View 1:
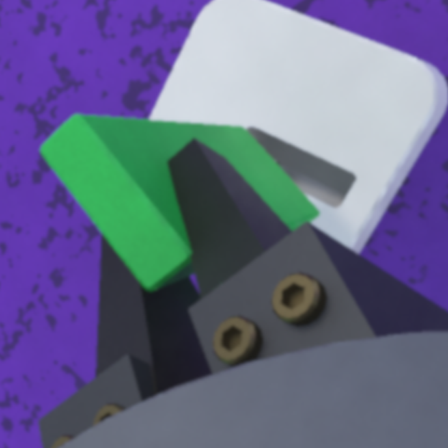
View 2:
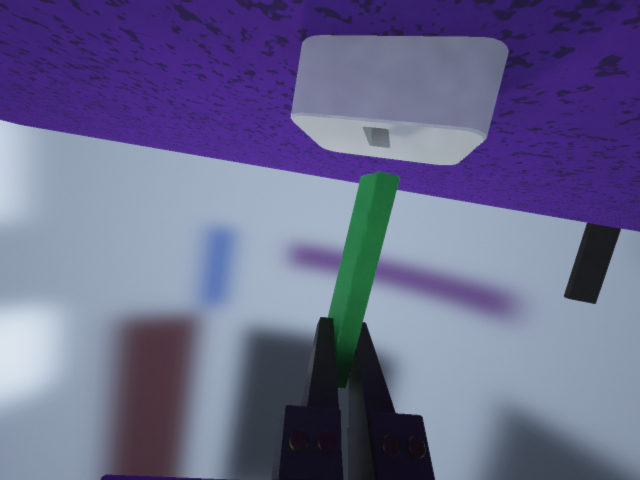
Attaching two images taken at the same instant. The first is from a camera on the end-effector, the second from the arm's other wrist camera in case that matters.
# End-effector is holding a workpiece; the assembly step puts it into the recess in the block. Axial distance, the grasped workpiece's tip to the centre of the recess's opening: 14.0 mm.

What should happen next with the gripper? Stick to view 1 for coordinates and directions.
Tilt the workpiece's tail end 2° down in the image, pivoting on its tip. Roll it 22° counterclockwise, as seen from its tail end. Shift the workpiece 2 mm right and 2 mm up in the image. Then guide it straight in.

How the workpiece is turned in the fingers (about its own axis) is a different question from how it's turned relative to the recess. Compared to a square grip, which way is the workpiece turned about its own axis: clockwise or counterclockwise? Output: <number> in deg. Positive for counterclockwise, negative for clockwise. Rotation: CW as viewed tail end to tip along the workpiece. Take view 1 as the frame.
0

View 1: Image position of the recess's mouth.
x=292, y=165

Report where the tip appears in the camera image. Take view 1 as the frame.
x=265, y=179

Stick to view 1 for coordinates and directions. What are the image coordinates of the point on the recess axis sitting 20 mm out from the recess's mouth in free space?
x=269, y=171

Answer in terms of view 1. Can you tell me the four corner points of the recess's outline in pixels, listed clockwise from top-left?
x=248, y=123, x=358, y=175, x=338, y=210, x=231, y=157

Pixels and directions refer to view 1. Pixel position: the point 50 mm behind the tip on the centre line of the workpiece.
x=193, y=189

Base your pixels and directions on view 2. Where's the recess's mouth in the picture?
x=377, y=138

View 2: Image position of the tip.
x=378, y=175

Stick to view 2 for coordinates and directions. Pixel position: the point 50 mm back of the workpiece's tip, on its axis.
x=349, y=293

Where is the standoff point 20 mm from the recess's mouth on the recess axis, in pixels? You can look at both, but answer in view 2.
x=367, y=189

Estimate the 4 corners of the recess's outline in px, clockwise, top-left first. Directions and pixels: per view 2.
x=361, y=126, x=388, y=128, x=390, y=148, x=369, y=145

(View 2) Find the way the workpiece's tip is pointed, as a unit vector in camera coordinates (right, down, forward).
[0.21, -0.97, -0.15]

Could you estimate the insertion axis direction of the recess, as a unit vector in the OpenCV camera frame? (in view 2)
[0.18, -0.97, -0.14]

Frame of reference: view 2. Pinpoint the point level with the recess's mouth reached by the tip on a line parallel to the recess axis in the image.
x=385, y=140

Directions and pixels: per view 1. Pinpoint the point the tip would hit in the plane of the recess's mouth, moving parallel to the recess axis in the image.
x=281, y=175
